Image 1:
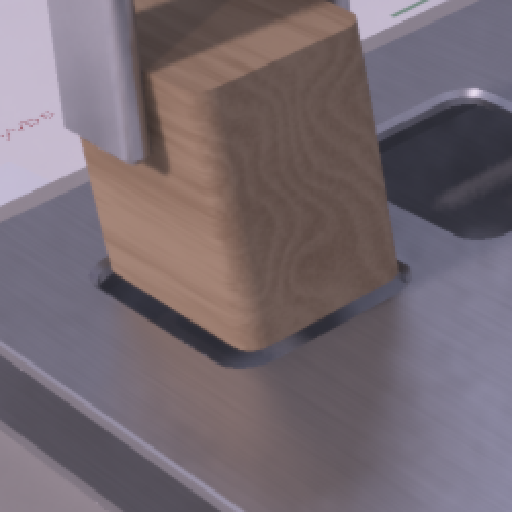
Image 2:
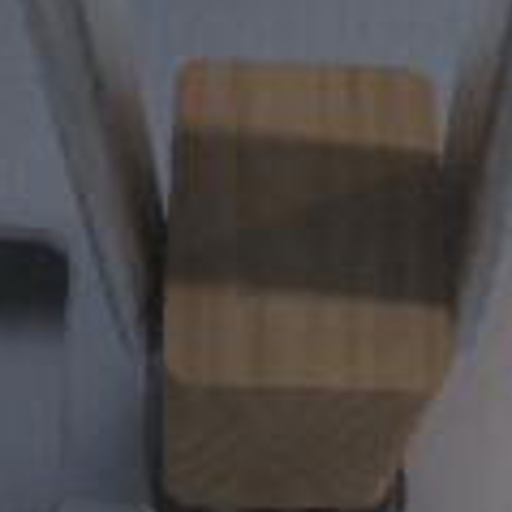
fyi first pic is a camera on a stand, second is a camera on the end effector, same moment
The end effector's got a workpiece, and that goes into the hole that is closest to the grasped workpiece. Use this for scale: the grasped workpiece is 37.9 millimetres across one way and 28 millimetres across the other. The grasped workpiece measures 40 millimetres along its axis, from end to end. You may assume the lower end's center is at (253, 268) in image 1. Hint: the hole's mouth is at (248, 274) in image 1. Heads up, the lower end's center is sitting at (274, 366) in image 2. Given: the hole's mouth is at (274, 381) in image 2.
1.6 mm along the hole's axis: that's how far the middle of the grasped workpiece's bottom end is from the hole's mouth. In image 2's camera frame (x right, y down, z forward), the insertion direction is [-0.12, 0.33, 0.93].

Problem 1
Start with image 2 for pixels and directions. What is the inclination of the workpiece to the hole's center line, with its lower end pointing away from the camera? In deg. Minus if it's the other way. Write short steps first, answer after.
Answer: If it were straight, the workpiece would be seen about 23° from end-on
It's seen about 23° from end-on
Its tail end leans 23 - 23 = 0°
Answer: 0

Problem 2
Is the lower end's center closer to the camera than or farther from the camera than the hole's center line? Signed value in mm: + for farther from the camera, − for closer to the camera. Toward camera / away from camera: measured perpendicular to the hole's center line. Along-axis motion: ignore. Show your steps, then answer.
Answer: Image 2: lower end at (274, 366), hole at (274, 381)
Image 1: lower end at (253, 268), hole at (248, 274)
Let g be the gap along the axis, d the offset away from image 2's camera, and s the offset to the right in image 2
s ≈ -0.4 mm
In image 2 it looks 1.9 mm out along the axis: 0.38 g + 0.93 d = 1.9
In image 1 it looks 0.8 mm out along the axis: 0.86 g - 0.48 d - 0.16 s = 0.8
Solving: g = 1.6 mm, d = 1.4 mm
Answer: 1.4
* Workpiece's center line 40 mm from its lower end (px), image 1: (203, 21)
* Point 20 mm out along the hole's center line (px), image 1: (224, 156)
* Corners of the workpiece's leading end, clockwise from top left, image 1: (102, 265), (256, 189), (408, 271), (249, 356)
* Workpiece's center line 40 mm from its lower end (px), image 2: (306, 215)
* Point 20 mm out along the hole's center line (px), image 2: (288, 316)
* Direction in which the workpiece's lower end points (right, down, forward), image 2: [-0.13, 0.33, 0.93]
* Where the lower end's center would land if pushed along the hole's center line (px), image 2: (273, 371)
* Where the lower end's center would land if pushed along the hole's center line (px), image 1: (255, 277)
